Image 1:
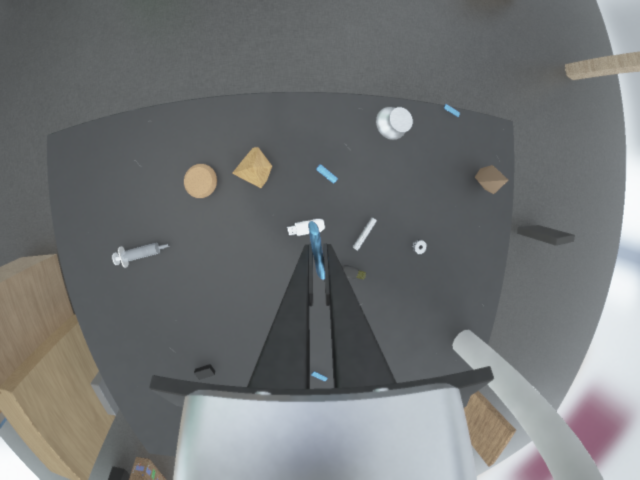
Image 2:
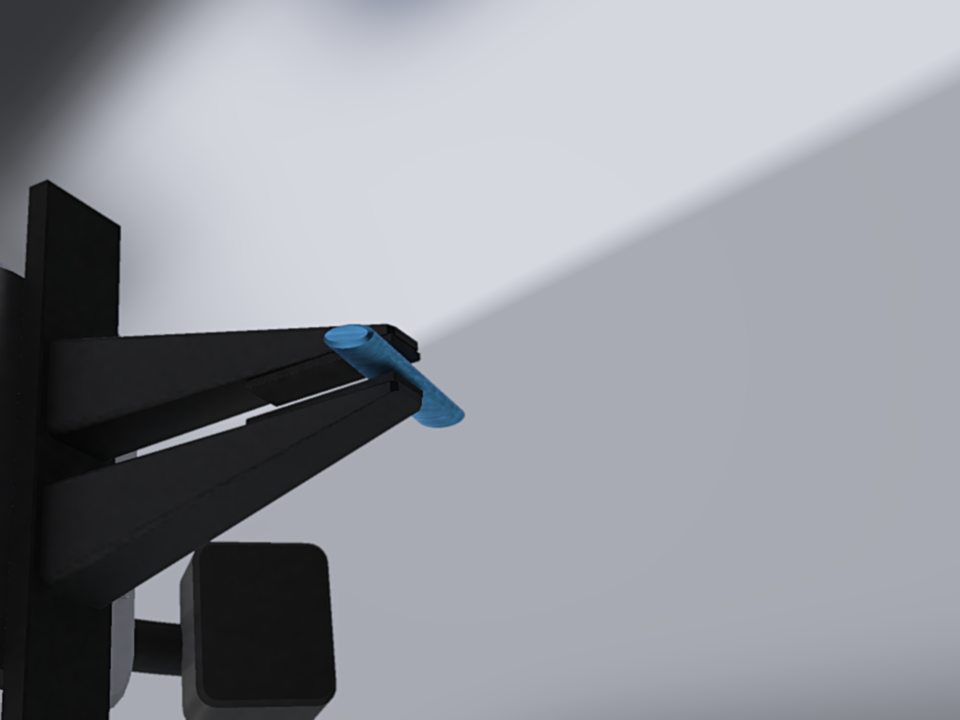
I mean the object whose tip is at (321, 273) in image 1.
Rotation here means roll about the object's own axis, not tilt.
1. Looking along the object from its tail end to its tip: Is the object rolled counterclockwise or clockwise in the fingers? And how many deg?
15° counterclockwise
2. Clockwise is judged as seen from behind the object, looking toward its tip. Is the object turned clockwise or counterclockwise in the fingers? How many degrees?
15° counterclockwise
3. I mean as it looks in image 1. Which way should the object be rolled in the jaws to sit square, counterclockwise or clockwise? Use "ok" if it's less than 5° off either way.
clockwise
